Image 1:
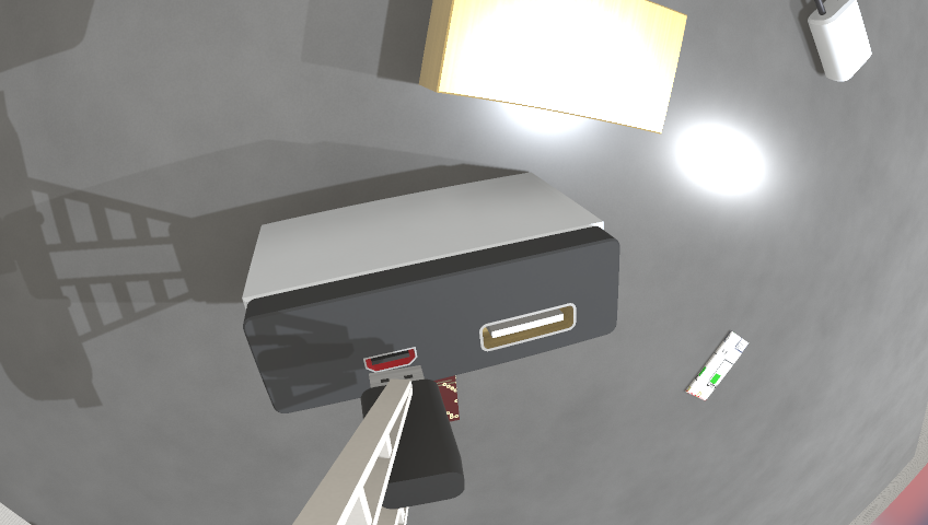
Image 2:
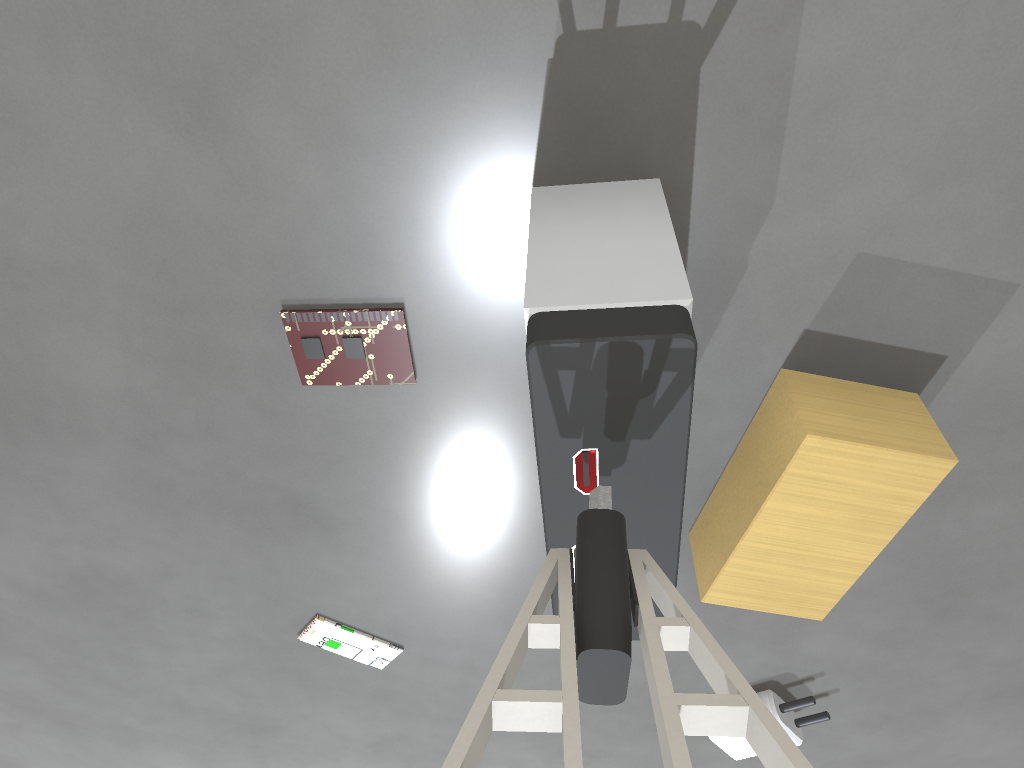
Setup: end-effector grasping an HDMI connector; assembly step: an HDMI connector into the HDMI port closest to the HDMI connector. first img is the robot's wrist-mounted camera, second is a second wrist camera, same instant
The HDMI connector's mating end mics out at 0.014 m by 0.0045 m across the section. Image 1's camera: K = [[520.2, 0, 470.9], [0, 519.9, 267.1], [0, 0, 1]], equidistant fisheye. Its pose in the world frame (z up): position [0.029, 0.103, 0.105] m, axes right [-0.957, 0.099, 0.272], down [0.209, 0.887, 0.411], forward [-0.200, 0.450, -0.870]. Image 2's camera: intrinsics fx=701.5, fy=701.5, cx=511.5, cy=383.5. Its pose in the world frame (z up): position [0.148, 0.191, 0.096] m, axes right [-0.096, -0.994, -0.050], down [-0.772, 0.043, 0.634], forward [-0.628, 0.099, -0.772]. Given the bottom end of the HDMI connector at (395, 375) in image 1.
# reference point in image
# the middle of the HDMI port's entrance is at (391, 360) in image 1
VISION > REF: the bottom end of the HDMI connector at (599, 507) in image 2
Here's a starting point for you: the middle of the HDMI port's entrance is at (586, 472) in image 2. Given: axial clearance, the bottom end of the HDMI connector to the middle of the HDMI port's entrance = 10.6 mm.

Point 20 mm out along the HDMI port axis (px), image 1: (402, 404)
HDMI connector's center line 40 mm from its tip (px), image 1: (421, 490)
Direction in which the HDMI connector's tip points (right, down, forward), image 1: [-0.25, -0.44, 0.86]
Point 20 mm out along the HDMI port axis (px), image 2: (589, 541)
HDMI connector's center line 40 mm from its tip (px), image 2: (602, 676)
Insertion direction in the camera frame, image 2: [0.05, -0.63, 0.77]
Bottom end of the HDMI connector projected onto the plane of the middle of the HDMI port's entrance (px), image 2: (597, 472)
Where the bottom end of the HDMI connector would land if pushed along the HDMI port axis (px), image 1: (389, 353)
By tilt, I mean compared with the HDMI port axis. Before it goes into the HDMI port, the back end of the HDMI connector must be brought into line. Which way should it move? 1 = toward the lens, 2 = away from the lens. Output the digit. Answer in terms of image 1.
1
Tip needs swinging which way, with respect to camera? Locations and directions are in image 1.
Away from the camera.
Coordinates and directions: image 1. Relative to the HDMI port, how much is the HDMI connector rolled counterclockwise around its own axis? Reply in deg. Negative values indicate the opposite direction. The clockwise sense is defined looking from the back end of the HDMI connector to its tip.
-4
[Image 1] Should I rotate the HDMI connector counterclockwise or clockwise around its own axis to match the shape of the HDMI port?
Counterclockwise
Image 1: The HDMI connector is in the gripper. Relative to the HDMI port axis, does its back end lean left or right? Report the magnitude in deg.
Left, 2°
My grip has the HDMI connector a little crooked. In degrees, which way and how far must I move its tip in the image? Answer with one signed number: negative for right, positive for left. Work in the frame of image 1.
2°
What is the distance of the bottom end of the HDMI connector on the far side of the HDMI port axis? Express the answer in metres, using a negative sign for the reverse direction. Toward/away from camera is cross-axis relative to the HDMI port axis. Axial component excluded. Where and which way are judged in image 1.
-0.0025
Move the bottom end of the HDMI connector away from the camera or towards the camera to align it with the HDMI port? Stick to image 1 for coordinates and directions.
Away
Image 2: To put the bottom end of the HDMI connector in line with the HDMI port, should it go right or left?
Left
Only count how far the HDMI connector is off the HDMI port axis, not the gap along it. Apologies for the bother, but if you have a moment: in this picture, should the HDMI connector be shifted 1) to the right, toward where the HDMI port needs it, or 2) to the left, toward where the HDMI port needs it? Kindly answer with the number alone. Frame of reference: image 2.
2
